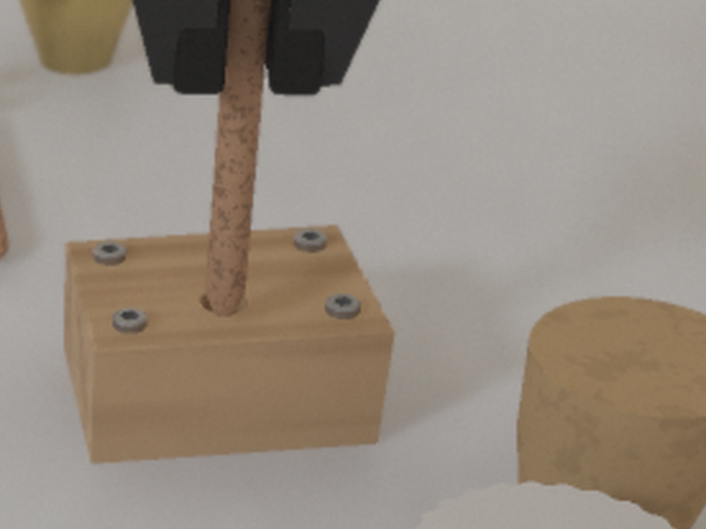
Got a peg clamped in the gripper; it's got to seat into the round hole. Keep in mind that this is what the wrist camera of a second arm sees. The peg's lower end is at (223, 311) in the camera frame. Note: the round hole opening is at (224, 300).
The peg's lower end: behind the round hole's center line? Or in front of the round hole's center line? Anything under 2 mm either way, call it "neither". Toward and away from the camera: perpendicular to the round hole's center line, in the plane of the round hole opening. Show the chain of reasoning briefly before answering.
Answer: Leading end at (223, 311), round hole at (224, 300)
Gap along the axis ≈ 1.8 mm
Pushed straight in, it lands at (222, 323)
Its miss has a component of 23.1 px toward the viewer
Scale that way ≈ 3.97 px/mm
Offset = 23.1 / 3.97 = 5.8 mm
Final answer: in front
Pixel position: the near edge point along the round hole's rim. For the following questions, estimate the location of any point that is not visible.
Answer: (223, 312)
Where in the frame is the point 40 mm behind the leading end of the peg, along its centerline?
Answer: (247, 10)
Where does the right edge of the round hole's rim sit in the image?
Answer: (248, 302)
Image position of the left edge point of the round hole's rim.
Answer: (200, 299)
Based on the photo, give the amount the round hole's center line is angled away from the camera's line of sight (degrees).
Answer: 59°
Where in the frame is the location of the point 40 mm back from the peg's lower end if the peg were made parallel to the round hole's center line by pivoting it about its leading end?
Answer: (247, 10)
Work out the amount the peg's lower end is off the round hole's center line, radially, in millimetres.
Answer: 5.8 mm
